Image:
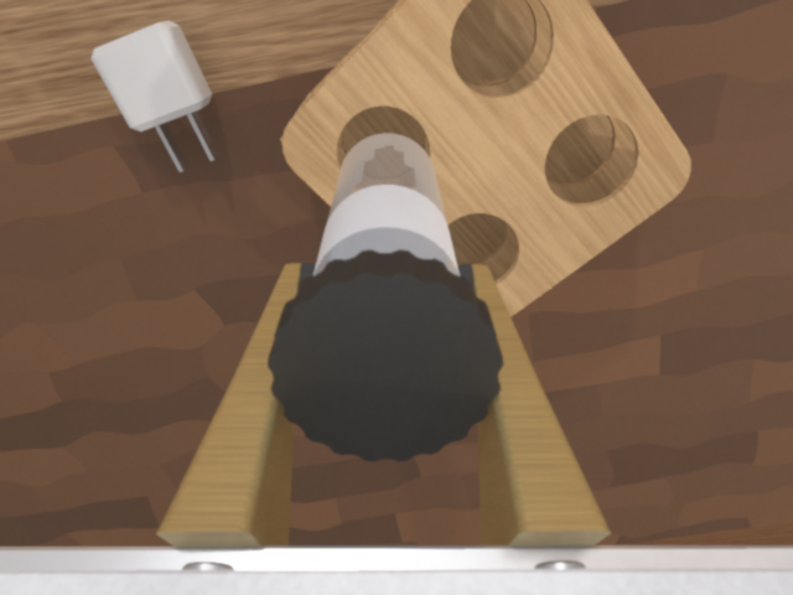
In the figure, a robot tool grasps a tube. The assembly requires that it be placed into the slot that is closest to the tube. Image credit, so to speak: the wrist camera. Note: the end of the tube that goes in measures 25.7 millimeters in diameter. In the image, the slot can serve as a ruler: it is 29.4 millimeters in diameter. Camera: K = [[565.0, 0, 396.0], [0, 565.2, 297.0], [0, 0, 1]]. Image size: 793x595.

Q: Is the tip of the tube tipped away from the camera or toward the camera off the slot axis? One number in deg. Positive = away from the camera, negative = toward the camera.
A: 0

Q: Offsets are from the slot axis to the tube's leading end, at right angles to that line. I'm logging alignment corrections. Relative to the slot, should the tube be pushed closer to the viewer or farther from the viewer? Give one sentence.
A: It should be pushed farther from the viewer.

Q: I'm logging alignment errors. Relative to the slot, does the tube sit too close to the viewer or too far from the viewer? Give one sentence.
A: It sits too close to the viewer.
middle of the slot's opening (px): (383, 154)
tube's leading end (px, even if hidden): (387, 180)
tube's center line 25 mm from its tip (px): (387, 214)
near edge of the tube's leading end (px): (388, 137)
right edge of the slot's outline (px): (430, 155)
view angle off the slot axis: 15°
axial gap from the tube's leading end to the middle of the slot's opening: 28.3 mm
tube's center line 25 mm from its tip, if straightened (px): (387, 214)
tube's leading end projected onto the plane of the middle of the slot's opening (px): (387, 152)
